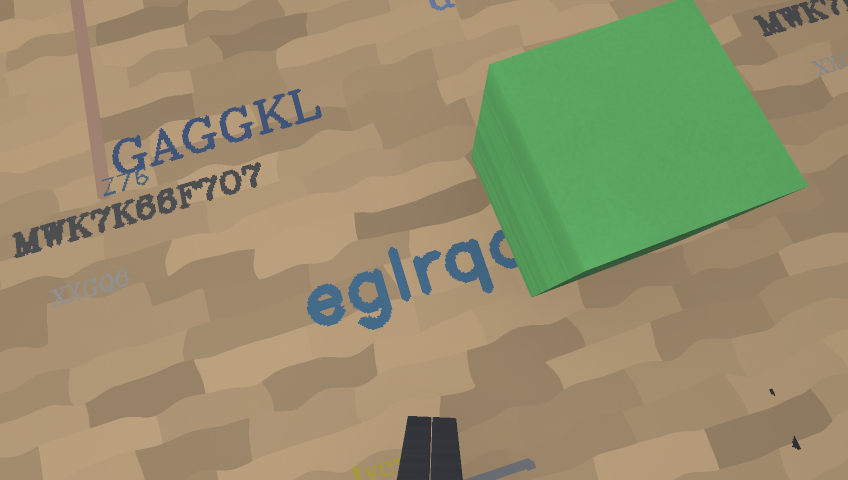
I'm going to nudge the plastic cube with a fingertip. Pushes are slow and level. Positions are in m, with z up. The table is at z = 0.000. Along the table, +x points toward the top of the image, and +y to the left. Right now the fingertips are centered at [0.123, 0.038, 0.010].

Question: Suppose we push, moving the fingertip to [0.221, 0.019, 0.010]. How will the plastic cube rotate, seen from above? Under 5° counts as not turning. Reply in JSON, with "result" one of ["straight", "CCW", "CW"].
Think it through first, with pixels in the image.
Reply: The push goes from [431, 440] to [495, 77].
In the image, it goes mostly up.
The center of mass is at [599, 168]. Projected to the push's height, it's at [581, 187].
The push's line passes left of the center of mass.
Pushing up, left of the center of mass, turns it clockwise.
Answer: {"result": "CW"}

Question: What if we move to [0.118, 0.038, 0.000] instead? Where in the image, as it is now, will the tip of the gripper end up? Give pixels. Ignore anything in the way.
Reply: [431, 456]

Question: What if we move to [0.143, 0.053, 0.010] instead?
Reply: [370, 354]

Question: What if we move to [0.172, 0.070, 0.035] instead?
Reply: [278, 217]
